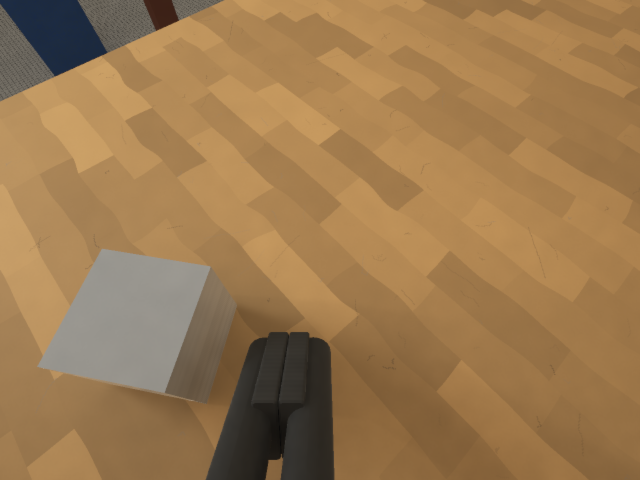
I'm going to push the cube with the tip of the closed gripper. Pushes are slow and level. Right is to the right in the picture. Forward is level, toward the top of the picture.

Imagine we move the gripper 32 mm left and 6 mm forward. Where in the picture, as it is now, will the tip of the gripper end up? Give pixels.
[193, 337]

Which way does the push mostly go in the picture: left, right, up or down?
left

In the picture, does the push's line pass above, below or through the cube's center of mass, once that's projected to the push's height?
Through it

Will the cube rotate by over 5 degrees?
No.
